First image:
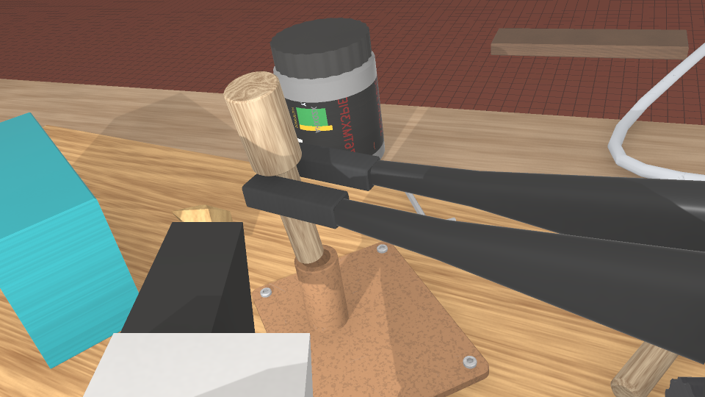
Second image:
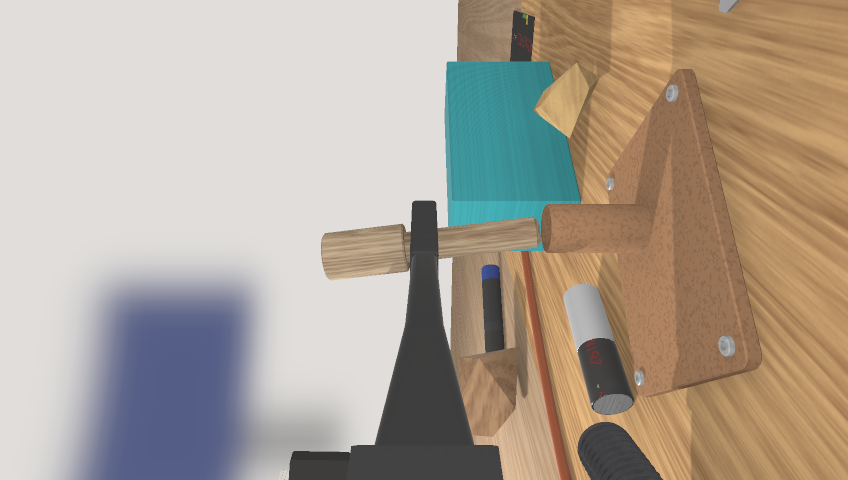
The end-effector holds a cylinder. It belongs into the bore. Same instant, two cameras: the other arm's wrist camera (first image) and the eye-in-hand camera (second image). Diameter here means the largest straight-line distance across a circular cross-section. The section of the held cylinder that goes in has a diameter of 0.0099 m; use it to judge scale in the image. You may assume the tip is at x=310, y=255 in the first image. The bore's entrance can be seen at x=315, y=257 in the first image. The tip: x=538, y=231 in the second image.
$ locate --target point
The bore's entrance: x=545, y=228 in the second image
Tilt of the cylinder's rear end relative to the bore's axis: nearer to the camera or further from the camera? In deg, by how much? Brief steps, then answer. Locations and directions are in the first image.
If it were straight, the cylinder would be seen about 51° from end-on
It's seen about 45° from end-on
Its rear end leans 51 - 45 = 6° nearer to the camera, so its tip points further from the camera
Answer: Nearer, 6°

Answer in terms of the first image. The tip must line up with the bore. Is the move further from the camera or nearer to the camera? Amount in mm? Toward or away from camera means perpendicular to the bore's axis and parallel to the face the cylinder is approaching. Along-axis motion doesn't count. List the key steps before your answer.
The first image: tip at x=310, y=255, bore at x=315, y=257
The second image: tip at x=538, y=231, bore at x=545, y=228
Let g be the gap along the axis, d the offset away from the first image's camera, and s the offset to the right in the first image
s ≈ -1.6 mm
In the first image it looks 1.1 mm out along the axis: 0.77 g + 0.63 d = 1.1
In the second image it looks 0.9 mm across the axis (down is positive): -0.98 d - 0.2 s = 0.9
Solving: g = 1.9 mm, d = -0.6 mm
Answer: Further, 0.6 mm

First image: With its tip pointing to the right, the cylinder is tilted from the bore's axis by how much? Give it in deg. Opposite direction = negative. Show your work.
Tip at x=310, y=255
50 mm back along its center line: x=269, y=139
If it were straight, that would be at x=282, y=126
The difference has a component of 15.3 px to the left
At about 3.43 px/mm, that's 15.3 / 3.43 = 4.5 mm
Its rear end leans asin(4.5 / 50) = 5° that way, so its tip points to the right
Answer: +5
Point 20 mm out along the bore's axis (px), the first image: x=305, y=211
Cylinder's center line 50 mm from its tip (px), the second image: x=382, y=250
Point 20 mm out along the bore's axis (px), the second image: x=481, y=228
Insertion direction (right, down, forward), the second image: [1.00, 0.00, 0.00]
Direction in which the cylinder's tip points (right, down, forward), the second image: [0.99, -0.12, -0.07]
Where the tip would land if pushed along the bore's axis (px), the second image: x=544, y=231
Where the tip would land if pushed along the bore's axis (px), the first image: x=311, y=259

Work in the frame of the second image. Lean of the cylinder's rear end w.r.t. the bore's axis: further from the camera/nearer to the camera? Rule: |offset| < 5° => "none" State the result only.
none
